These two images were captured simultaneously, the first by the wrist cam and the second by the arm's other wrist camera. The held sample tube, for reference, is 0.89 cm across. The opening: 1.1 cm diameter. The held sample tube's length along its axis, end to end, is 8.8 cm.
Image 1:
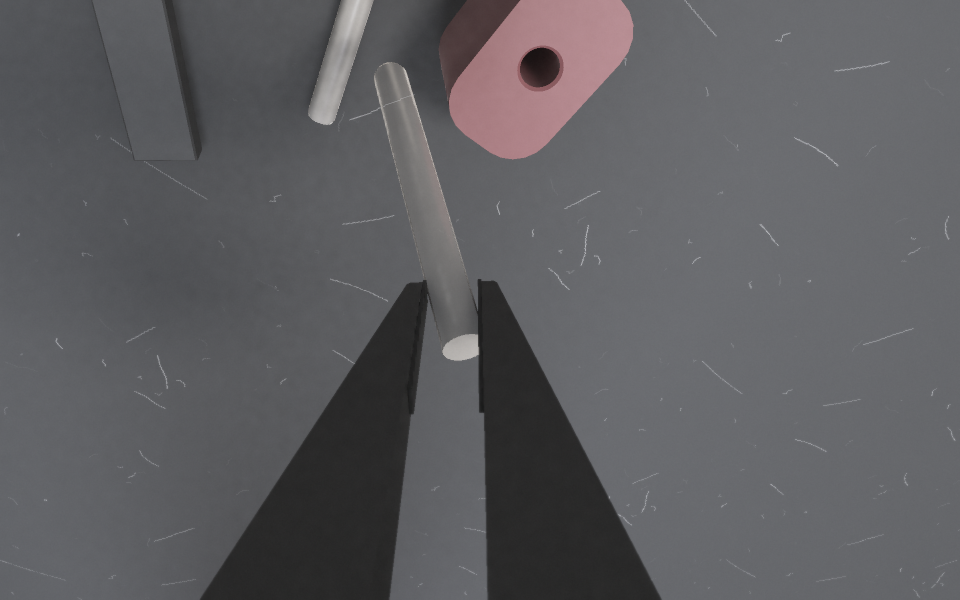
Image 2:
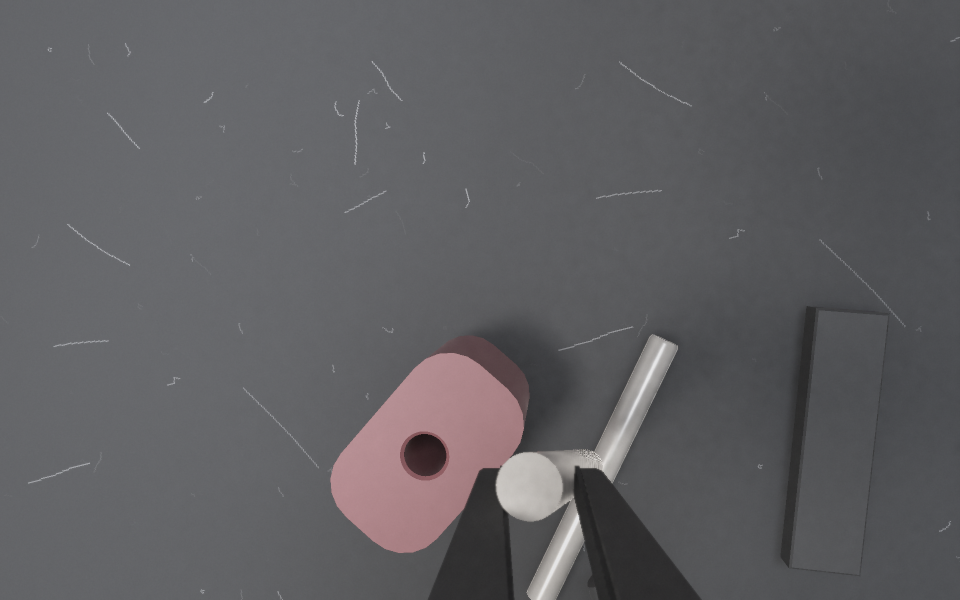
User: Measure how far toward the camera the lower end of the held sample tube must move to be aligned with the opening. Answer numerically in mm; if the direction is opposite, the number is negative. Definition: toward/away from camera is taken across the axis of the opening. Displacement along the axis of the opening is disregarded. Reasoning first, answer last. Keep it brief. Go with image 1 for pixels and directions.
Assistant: Image 1: tip at (389,75), opening at (540,69)
Image 2: tip at (585,467), opening at (424,456)
Let g be the gap along the axis, d the offset away from image 1's camera, and s the offset to the right in image 1
s ≈ -39.4 mm
In image 1 it looks -16.9 mm out along the axis: 0.4 g + 0.89 d + 0.22 s = -16.9
In image 2 it looks -19.4 mm out along the axis: 0.32 g - 0.67 d + 0.67 s = -19.4
Solving: g = 1.3 mm, d = -9.8 mm
=> -9.8

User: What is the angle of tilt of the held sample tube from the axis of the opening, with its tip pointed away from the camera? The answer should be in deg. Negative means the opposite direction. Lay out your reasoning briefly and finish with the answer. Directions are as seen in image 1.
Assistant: If it were straight, the held sample tube would be seen about 21° from end-on
It's seen about 36° from end-on
Its back end leans 36 - 21 = 15° away from the camera, so its tip points toward the camera
=> -15

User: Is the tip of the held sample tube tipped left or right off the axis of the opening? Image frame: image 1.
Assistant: left
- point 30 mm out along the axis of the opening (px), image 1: (562,116)
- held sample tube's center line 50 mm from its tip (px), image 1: (426,209)
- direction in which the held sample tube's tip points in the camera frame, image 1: [-0.24, -0.78, 0.58]
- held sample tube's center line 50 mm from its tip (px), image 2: (562,475)
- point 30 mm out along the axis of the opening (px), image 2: (399,494)
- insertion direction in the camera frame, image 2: [0.10, -0.06, 0.99]
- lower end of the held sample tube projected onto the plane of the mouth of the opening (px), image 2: (585,465)
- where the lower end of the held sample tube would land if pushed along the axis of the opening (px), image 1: (389,73)

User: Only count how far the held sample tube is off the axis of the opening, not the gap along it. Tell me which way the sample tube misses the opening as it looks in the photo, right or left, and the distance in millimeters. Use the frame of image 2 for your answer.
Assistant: Right, 39.7 millimeters

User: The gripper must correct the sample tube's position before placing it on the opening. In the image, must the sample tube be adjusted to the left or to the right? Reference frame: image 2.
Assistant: To the left
